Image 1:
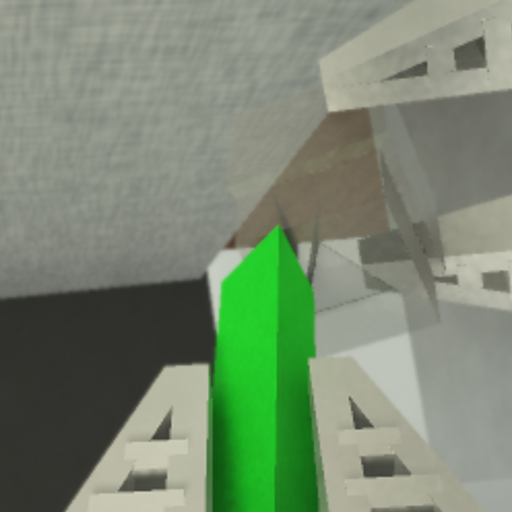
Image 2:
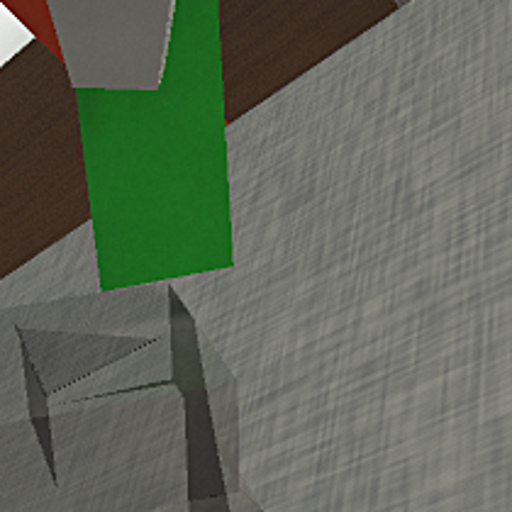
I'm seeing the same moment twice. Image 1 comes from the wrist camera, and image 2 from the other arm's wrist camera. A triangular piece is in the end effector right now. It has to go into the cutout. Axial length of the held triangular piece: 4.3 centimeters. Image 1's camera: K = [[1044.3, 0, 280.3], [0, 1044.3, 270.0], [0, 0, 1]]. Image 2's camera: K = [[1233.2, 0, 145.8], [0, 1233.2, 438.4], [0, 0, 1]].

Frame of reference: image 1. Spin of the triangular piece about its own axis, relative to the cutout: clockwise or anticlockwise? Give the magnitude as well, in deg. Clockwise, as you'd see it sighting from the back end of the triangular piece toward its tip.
clockwise, 31°

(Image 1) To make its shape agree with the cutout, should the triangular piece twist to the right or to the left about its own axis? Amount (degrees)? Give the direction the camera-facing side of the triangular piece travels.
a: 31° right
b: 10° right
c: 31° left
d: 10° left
c

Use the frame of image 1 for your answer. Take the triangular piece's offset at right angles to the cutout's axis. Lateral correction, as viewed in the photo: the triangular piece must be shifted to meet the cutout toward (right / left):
Right

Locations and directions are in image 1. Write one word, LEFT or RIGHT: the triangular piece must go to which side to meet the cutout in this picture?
RIGHT

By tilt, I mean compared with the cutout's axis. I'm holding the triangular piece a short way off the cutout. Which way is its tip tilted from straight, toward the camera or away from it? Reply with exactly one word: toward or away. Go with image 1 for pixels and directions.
toward

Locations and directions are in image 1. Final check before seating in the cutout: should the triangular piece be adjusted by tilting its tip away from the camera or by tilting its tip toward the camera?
It should be adjusted by tilting its tip 2° away from the camera.

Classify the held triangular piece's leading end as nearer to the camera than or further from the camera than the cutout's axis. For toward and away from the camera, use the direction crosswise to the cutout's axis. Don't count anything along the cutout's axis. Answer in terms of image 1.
nearer
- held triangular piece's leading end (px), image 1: (271, 266)
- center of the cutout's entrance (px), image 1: (340, 285)
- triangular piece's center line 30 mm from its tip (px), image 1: (266, 464)
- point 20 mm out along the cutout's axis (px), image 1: (343, 399)
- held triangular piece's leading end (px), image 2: (158, 263)
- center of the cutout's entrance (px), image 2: (74, 349)
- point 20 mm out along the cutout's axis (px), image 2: (52, 108)
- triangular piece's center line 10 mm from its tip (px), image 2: (147, 151)
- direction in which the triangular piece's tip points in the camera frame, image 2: [0.09, 0.84, 0.54]
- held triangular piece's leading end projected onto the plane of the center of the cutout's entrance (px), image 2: (160, 304)
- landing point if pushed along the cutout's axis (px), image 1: (272, 247)

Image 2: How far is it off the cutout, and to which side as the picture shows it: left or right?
7.5 mm to the right

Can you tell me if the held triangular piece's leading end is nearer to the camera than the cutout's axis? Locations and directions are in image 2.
no
